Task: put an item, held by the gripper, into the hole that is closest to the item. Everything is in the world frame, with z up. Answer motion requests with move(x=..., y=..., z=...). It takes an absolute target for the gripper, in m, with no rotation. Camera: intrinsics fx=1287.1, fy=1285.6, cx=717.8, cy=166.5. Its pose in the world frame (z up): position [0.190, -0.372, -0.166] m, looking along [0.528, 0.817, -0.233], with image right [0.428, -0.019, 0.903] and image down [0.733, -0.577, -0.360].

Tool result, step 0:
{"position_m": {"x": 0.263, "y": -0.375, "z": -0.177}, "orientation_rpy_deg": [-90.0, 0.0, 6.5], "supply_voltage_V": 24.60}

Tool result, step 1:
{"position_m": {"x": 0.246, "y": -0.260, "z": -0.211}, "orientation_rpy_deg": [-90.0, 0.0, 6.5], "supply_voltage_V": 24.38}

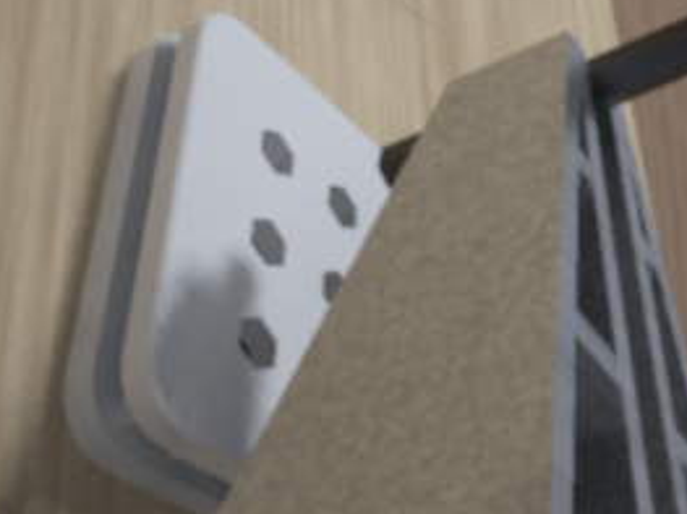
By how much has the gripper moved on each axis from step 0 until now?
{"x": -0.017, "y": 0.115, "z": -0.034}
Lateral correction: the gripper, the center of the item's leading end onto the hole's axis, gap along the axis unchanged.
move(x=0.247, y=-0.262, z=-0.211)
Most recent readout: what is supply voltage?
24.38 V
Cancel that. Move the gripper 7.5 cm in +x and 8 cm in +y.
move(x=0.321, y=-0.180, z=-0.211)
